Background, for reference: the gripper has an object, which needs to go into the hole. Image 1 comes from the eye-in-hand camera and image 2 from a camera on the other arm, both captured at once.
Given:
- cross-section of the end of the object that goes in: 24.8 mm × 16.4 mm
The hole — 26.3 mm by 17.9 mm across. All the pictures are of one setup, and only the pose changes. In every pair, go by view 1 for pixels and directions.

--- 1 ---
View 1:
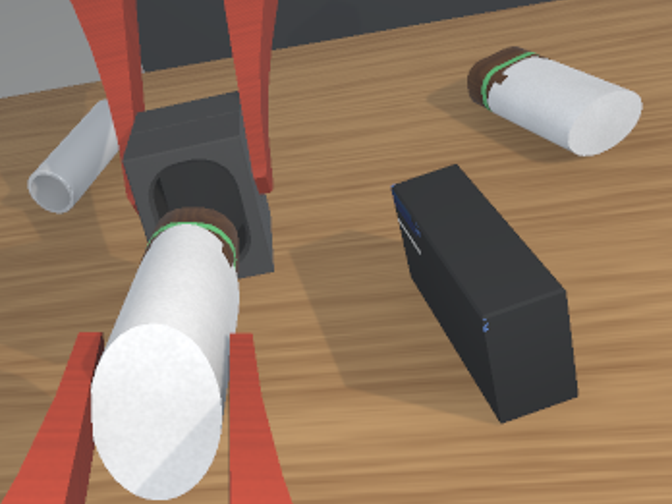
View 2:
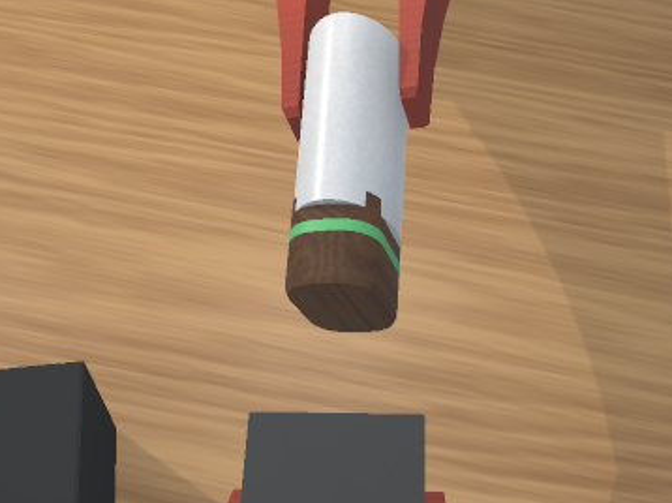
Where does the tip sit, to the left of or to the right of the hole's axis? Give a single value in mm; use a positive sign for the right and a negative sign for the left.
0.1
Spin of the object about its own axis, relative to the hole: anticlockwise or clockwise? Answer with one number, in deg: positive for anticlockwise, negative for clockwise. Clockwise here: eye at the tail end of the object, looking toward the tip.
-14
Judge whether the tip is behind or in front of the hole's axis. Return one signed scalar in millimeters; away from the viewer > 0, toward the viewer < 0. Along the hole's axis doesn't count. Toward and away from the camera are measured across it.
-2.6
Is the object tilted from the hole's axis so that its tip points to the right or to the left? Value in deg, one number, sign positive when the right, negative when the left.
4
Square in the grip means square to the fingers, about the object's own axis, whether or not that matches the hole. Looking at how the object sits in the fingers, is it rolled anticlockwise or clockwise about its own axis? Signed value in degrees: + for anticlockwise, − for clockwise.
0

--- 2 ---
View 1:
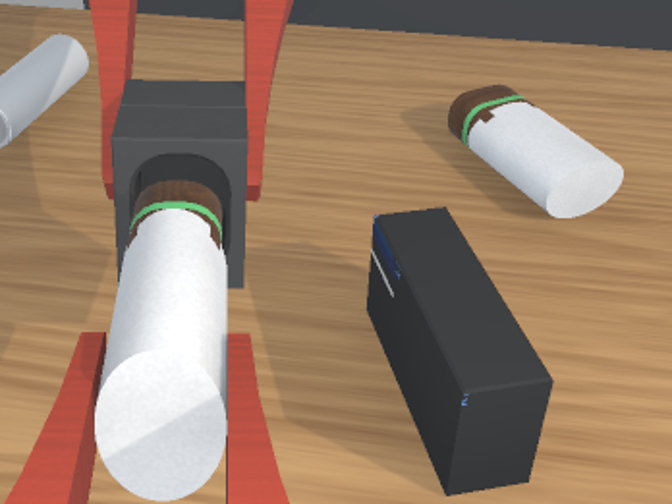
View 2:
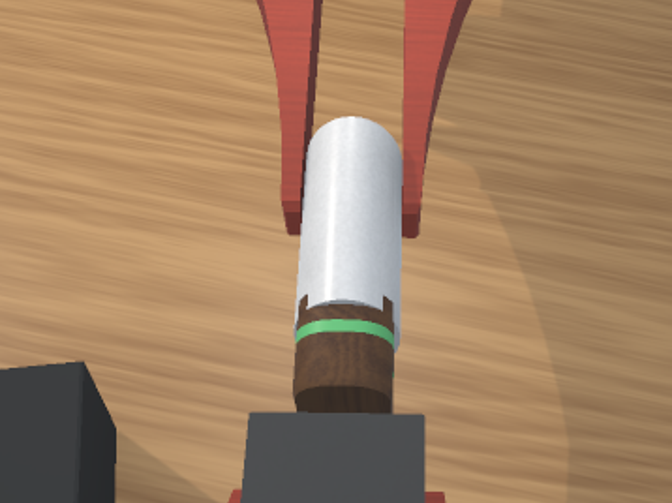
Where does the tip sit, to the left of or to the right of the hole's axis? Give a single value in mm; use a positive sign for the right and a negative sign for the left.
0.0
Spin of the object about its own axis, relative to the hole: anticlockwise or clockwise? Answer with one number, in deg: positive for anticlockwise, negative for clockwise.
0
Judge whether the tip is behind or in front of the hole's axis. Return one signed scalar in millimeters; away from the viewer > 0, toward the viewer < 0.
0.0
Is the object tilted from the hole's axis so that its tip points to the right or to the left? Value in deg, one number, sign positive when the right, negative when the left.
0
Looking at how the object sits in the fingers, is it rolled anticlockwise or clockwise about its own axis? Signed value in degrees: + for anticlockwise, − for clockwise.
0
